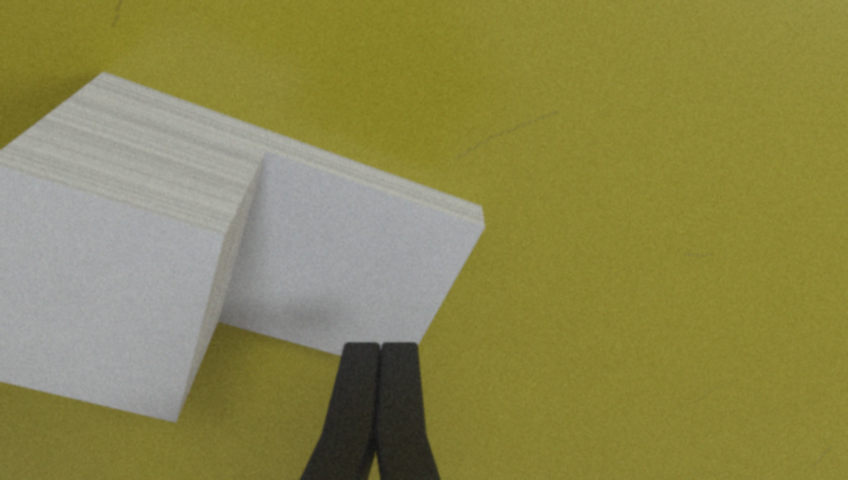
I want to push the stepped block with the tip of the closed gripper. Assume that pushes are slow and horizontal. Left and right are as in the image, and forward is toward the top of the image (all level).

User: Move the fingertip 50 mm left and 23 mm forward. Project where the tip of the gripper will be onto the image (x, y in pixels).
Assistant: [162, 285]

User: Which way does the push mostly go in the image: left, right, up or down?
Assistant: left

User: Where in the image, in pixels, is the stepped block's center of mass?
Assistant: [195, 253]

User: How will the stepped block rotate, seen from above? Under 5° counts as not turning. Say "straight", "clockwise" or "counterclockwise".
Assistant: straight

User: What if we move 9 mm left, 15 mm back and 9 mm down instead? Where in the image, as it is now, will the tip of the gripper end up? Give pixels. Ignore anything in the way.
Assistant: [354, 370]

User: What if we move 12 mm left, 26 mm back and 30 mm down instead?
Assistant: [354, 345]
